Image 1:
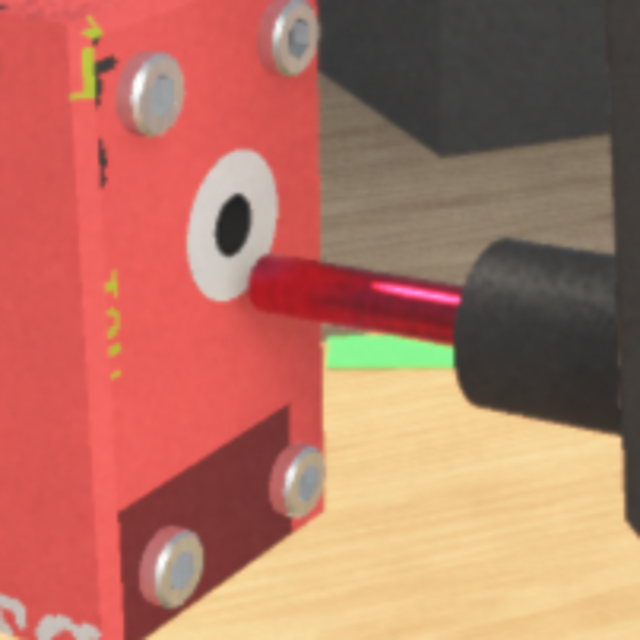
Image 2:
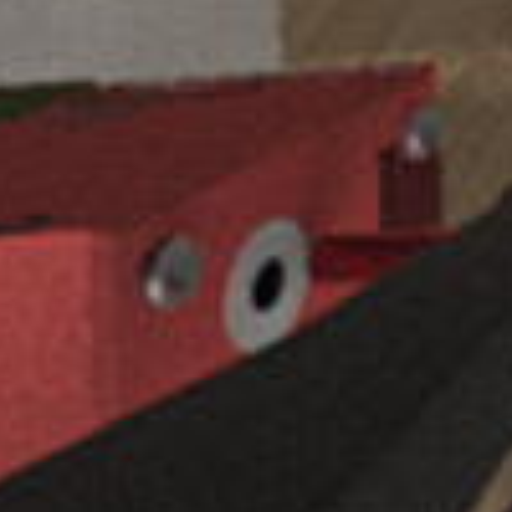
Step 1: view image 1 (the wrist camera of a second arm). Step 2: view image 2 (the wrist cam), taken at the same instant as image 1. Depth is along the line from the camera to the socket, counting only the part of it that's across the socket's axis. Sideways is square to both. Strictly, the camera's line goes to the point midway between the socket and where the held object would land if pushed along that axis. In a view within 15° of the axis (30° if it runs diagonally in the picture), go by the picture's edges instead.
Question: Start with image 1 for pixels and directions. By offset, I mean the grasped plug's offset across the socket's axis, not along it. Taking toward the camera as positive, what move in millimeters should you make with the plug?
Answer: 1.9 mm
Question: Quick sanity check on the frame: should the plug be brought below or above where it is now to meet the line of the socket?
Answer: Above
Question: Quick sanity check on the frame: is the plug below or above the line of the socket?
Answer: Below
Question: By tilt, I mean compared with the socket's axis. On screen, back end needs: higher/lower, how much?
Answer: Lower, 2°
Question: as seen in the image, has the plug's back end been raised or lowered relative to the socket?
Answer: it's been raised.
